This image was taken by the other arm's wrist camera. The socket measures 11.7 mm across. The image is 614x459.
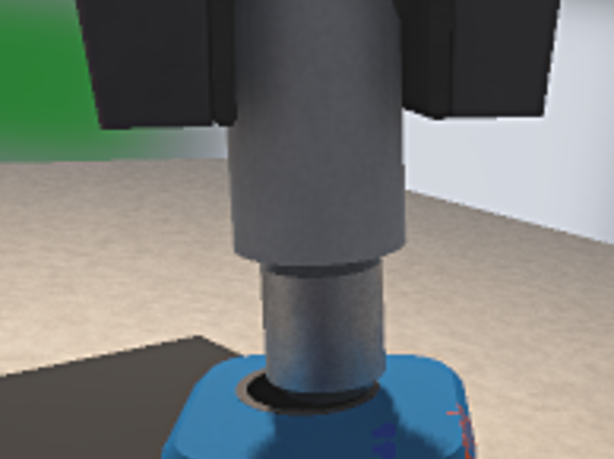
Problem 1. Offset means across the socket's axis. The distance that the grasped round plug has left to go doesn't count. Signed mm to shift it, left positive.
1.8 mm
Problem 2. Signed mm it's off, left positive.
-1.8 mm
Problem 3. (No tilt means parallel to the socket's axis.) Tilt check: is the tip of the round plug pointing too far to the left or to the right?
right
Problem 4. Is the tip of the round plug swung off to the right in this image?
Yes.
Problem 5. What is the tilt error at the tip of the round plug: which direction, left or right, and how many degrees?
Right, 2°
